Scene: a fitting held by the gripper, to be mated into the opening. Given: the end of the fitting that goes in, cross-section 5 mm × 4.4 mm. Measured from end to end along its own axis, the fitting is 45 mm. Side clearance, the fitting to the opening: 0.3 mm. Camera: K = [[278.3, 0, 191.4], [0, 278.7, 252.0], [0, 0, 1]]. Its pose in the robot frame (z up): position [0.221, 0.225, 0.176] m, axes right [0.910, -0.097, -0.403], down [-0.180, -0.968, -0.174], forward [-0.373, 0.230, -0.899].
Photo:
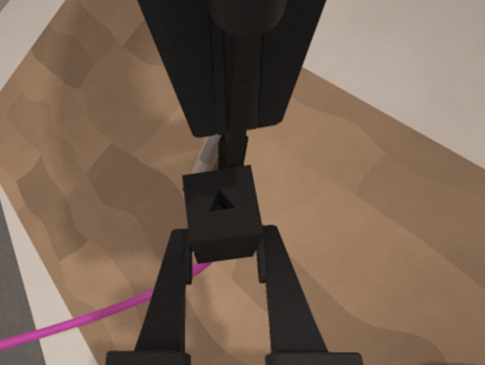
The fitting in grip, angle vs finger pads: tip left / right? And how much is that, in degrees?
Left, 1°

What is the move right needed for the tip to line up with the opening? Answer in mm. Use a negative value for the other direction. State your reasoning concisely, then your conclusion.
Tip at (229, 161), opening at (221, 202)
Gap along the axis ≈ 10.0 mm
Pushed straight in, it lands at (228, 185)
Its miss has a component of 6.5 px right
Scale that way ≈ 4.38 px/mm
Offset = 6.5 / 4.38 = 1.5 mm
Answer: -1.5

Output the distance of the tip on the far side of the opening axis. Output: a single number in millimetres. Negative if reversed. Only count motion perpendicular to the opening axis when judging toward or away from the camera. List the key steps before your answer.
Tip at (229, 161), opening at (221, 202)
Gap along the axis ≈ 10.0 mm
Pushed straight in, it lands at (228, 185)
Its miss has a component of 17.0 px farther from the camera
Scale that way ≈ 4.02 px/mm
Offset = 17.0 / 4.02 = 4.2 mm
Answer: 4.2

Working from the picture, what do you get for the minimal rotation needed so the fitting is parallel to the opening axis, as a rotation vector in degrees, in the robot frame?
[1, -1, 0]

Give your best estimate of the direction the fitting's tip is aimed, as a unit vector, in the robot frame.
[-0.33, -0.03, -0.94]

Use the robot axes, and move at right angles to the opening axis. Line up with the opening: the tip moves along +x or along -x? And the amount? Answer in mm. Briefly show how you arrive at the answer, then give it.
Move right ≈ -1.5 mm, along [0.94, -0.15, -0.31]
Move farther from the camera ≈ -4.2 mm, along [0.14, 0.99, -0.07]
x: -1.5 × 0.94 + -4.2 × 0.14 = -2.0 mm
Answer: -x, 2.0 mm

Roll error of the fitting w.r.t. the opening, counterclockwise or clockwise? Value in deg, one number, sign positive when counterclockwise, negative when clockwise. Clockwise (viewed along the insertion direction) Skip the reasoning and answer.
0

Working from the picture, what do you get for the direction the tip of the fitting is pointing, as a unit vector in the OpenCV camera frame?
[0.08, 0.25, 0.96]

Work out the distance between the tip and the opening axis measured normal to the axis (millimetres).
4.5 mm
